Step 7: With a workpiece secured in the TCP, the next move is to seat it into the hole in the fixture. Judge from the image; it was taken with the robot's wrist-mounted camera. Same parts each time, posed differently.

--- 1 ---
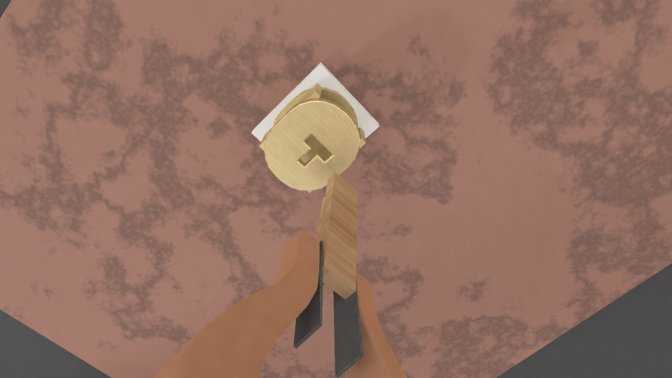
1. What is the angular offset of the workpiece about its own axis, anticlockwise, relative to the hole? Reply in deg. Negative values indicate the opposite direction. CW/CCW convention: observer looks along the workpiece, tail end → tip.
3.5
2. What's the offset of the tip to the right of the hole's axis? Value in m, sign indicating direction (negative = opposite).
0.0117
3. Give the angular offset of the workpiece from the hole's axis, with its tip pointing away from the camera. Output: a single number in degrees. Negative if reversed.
-2.5
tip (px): x=336, y=191

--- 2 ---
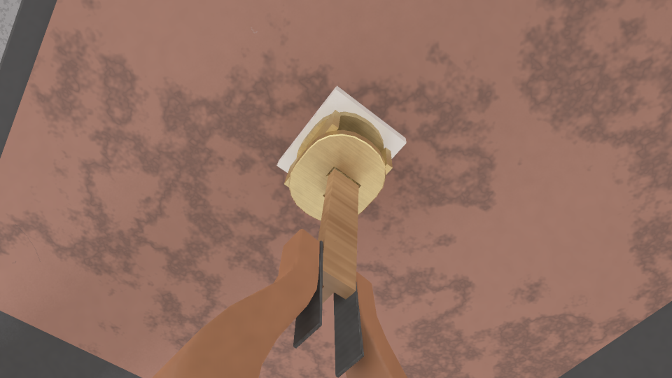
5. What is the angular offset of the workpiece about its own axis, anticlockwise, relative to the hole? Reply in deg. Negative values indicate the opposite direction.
0.0
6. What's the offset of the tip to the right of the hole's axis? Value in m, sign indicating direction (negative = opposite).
0.0000
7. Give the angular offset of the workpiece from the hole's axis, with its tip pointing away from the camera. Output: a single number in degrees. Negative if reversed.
-0.2
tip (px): x=337, y=187

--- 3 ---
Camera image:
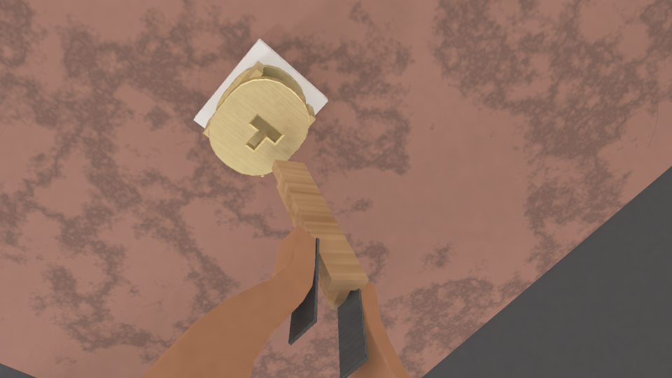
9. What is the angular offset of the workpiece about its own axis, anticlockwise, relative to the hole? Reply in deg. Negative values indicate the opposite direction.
23.9
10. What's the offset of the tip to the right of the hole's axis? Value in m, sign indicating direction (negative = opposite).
0.0102
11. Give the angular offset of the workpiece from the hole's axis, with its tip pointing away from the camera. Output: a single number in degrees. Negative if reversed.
-9.9
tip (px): x=285, y=174

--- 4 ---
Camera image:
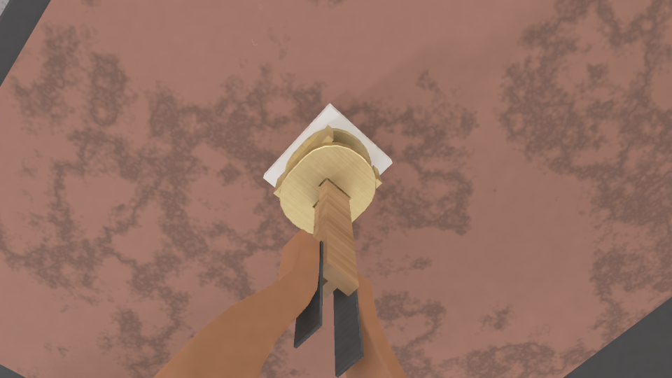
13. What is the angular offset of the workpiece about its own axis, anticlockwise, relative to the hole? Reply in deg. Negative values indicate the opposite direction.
0.0
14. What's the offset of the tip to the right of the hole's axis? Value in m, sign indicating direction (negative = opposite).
0.0000
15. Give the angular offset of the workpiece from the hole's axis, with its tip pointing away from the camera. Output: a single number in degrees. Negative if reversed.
0.0
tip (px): x=327, y=199

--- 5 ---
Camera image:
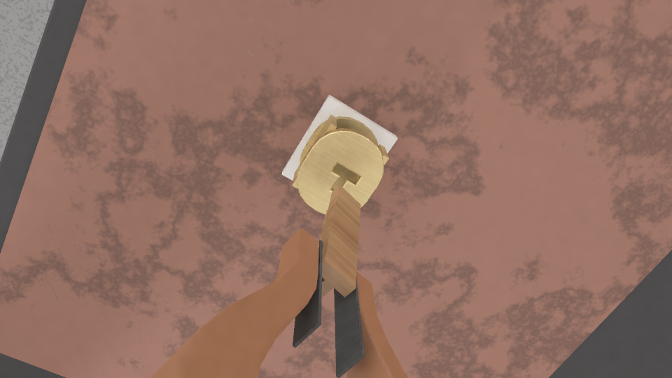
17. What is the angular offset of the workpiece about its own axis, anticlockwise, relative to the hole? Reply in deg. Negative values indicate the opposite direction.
-12.9
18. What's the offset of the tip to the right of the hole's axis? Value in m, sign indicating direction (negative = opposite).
-0.0016
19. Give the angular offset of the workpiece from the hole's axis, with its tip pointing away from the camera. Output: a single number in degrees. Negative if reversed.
2.5
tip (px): x=339, y=204
